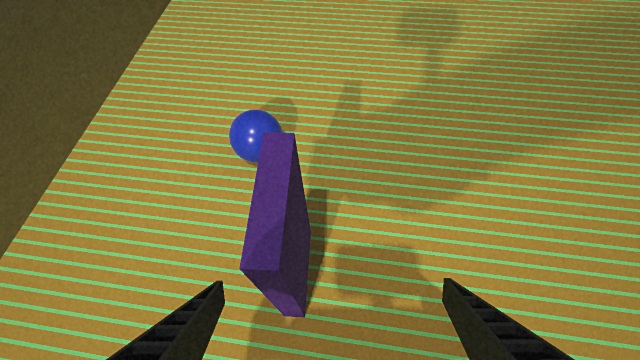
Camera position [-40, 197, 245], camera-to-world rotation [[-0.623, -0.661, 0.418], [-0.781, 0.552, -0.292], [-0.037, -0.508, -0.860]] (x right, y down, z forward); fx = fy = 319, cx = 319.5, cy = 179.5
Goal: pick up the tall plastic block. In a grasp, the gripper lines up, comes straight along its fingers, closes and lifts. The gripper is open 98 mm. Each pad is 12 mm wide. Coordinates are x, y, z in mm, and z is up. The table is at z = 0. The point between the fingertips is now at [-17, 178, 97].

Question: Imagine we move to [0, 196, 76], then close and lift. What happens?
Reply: It's held firmly, and lifts cleanly.

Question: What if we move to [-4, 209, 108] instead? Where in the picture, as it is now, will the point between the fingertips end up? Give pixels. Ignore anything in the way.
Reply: [254, 309]

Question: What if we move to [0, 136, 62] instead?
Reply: [368, 234]
